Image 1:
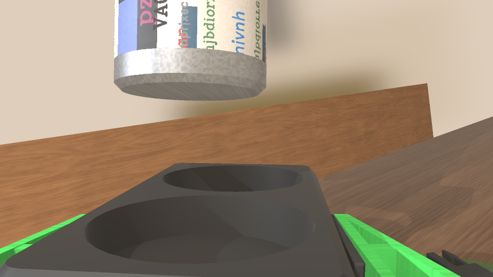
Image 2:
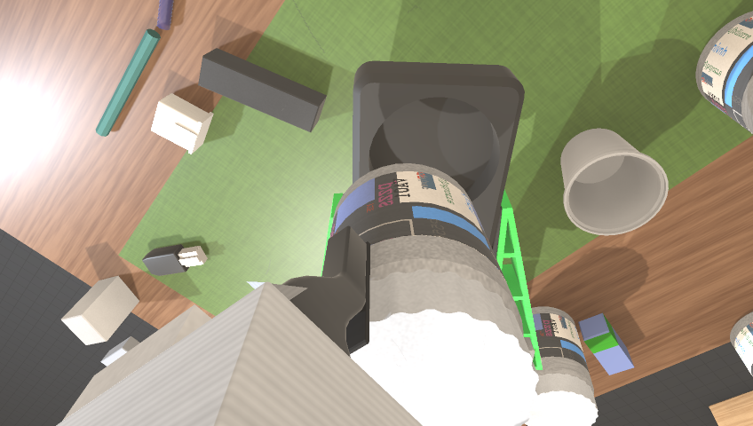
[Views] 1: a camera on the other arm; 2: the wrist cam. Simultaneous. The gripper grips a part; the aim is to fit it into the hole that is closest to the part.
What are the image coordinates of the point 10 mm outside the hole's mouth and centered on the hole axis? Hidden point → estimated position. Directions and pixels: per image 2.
[437, 174]
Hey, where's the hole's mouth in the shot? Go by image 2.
[434, 160]
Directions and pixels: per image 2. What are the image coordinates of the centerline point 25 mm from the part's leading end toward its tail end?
[409, 272]
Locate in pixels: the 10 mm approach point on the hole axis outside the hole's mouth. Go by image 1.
[233, 146]
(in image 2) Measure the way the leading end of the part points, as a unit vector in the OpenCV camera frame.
[-0.01, -0.46, 0.89]
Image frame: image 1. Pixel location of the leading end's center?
[191, 92]
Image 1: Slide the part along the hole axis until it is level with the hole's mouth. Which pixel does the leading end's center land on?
[192, 181]
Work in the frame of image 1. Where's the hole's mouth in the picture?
[233, 176]
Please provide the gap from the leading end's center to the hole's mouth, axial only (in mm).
27.3
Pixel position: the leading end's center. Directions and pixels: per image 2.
[403, 227]
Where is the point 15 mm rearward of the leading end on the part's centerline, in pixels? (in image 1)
[192, 43]
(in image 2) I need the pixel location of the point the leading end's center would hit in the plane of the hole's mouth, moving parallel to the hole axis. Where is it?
[399, 184]
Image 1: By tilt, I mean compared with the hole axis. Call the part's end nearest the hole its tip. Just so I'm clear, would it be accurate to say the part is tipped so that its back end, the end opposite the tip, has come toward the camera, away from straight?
No
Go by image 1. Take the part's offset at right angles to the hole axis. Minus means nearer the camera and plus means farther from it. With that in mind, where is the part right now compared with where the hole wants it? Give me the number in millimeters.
-8.0 mm
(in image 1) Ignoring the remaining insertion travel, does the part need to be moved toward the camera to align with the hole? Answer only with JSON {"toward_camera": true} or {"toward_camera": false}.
{"toward_camera": false}
